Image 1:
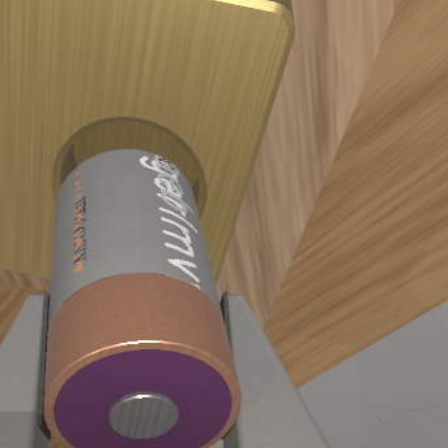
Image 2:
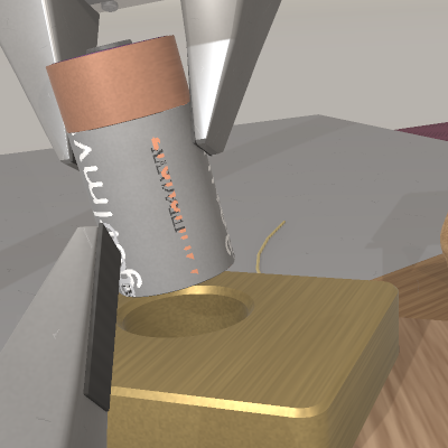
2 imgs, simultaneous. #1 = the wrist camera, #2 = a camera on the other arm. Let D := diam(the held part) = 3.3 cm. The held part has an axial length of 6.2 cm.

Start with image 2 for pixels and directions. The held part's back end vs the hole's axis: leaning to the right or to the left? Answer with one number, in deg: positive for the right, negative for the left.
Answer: -10.0
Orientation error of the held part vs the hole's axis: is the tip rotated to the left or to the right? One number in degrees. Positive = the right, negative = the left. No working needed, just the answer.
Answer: +10.0
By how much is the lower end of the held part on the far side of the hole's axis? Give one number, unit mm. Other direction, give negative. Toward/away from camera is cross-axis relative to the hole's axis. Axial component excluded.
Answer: -1
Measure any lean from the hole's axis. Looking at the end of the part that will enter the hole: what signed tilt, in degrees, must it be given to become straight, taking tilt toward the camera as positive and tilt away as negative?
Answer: -3.3°
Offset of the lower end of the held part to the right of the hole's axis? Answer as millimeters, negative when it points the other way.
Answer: -1
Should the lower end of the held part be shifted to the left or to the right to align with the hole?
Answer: right
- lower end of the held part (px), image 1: (125, 212)
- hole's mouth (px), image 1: (128, 192)
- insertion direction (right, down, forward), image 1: [0.12, -0.70, 0.71]
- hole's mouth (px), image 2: (185, 309)
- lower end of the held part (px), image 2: (177, 274)
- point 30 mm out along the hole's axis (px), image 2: (174, 205)
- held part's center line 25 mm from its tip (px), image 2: (151, 187)
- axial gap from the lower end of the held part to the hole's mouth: 11 mm
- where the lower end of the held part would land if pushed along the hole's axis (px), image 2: (181, 310)
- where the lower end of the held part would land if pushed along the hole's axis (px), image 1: (131, 189)
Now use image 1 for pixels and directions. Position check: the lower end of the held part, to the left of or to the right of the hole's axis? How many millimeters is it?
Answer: 1 mm right
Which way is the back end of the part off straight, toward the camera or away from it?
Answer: Toward the camera, by 2.7°.
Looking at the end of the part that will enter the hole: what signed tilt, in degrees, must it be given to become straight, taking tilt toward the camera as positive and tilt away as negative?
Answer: 2.7°
